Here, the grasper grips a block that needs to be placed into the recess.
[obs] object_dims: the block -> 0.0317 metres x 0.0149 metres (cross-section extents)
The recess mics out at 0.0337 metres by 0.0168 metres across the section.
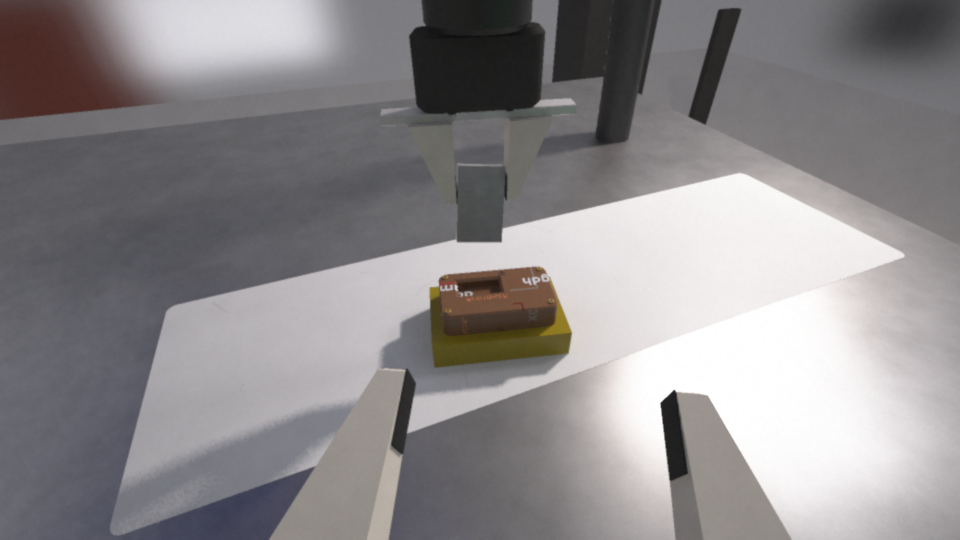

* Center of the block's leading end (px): (478, 239)
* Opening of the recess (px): (478, 285)
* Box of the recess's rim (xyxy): [456, 277, 501, 294]
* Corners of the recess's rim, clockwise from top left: (456, 281), (498, 277), (501, 290), (458, 294)
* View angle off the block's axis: 76°
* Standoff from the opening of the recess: 47 mm
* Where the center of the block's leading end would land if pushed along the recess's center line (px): (479, 289)
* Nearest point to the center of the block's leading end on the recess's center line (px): (477, 236)
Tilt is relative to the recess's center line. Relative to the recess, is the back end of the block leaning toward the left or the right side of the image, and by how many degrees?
Toward the right side, 3 degrees
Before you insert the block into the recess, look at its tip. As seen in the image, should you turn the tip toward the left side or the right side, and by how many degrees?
The right side, 3 degrees
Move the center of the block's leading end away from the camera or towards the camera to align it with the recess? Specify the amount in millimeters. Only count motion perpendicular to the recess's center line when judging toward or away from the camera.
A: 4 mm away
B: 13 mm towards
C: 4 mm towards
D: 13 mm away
A
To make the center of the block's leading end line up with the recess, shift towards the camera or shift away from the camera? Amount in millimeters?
Away, 4 mm
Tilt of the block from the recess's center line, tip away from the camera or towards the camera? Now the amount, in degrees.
Towards, 20°
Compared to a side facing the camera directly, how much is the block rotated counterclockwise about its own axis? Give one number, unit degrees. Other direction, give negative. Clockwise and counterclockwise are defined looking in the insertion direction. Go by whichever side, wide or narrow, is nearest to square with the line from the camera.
8
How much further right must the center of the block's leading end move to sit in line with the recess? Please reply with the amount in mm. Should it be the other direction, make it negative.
0
